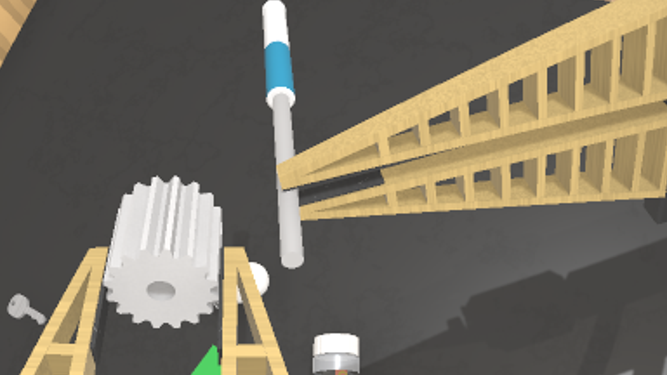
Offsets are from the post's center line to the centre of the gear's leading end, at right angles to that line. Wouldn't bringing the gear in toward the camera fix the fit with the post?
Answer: No
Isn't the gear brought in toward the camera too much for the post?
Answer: Yes
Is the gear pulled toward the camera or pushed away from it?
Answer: pulled
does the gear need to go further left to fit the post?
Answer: no
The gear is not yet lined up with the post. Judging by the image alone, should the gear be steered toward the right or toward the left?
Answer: Toward the right
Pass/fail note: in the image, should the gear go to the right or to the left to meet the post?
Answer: To the right
